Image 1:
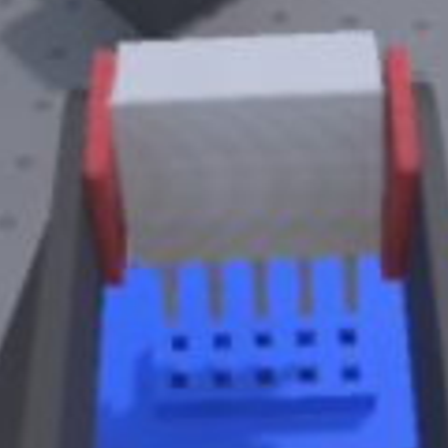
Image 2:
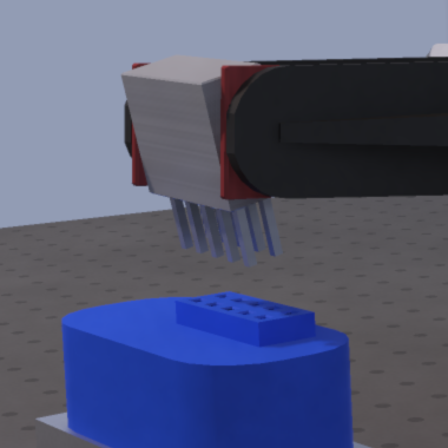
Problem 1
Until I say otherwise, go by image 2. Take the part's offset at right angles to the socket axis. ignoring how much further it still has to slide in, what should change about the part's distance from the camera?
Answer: make it farther

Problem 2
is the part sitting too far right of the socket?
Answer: no

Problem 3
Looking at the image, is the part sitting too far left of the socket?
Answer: Yes

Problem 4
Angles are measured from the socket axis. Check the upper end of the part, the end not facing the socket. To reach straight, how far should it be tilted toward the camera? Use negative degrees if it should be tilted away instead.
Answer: -8°

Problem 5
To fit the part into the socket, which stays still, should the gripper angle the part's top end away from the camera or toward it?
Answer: Angle the top end 8 degrees away from the camera.

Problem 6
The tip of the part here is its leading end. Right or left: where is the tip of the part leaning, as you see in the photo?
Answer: right

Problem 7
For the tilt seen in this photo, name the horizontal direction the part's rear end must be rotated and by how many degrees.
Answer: Right, 10°

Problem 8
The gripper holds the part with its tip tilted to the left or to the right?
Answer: The tip is tilted to the right.
